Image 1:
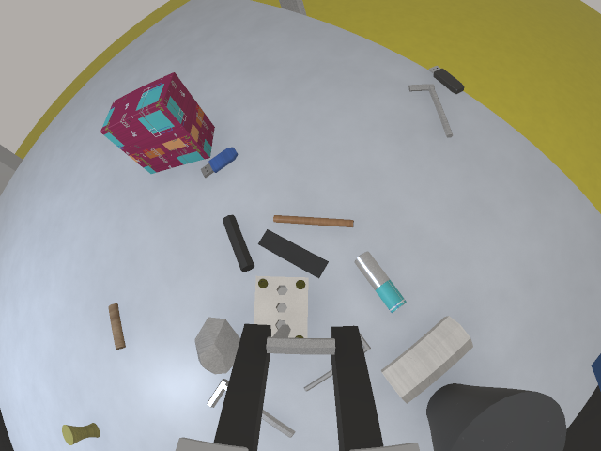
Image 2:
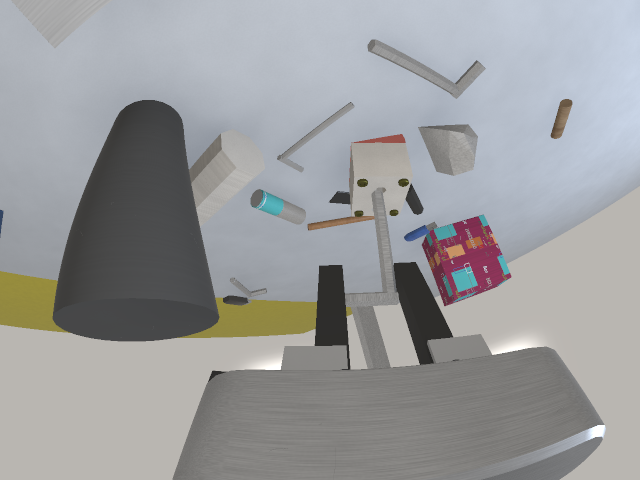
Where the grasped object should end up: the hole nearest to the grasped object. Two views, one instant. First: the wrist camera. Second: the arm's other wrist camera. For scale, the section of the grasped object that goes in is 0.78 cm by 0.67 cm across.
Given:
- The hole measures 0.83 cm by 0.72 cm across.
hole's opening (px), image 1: (281, 325)
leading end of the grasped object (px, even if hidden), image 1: (285, 329)
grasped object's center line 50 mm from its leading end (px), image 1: (279, 338)
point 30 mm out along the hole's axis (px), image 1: (277, 324)
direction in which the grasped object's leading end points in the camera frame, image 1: [0.01, 0.25, 0.97]
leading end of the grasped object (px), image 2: (377, 193)
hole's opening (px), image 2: (380, 190)
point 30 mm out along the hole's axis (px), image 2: (385, 230)
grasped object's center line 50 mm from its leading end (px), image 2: (386, 262)
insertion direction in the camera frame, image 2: [-0.01, -0.91, 0.41]
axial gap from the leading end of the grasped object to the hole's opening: 4.1 mm
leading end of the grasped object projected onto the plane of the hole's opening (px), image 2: (376, 188)
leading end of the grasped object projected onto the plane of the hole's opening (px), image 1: (285, 329)
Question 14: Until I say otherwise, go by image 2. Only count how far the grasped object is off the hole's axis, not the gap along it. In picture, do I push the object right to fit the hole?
Yes
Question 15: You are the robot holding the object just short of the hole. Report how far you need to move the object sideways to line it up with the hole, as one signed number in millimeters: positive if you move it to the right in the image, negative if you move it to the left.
+2.7 mm
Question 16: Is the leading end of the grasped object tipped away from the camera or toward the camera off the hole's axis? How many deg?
away, 5.8 degrees
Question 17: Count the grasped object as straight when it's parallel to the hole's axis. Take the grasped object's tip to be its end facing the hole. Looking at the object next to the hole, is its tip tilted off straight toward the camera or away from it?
Its tip is tilted off away from the camera.
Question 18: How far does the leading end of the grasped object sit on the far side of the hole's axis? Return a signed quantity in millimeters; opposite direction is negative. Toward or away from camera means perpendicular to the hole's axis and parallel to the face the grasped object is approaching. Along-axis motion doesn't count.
-3.3
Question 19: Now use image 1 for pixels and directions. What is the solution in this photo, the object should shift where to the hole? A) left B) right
A
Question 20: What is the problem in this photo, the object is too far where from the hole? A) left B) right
B
